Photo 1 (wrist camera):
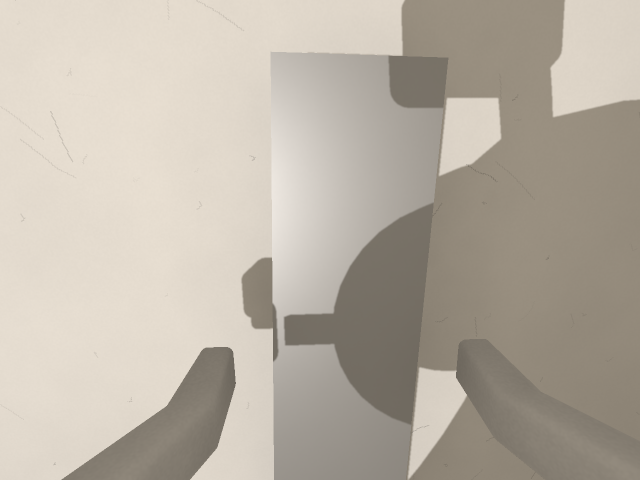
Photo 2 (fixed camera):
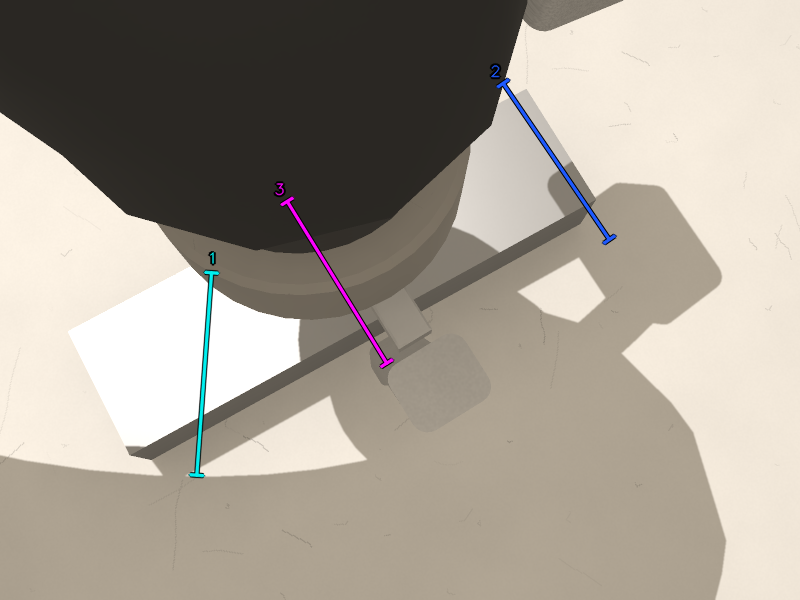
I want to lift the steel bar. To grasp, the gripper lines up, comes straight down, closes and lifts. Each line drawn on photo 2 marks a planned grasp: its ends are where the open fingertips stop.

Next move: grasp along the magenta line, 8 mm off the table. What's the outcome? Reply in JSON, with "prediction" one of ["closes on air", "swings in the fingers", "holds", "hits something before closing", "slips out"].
{"prediction": "holds"}
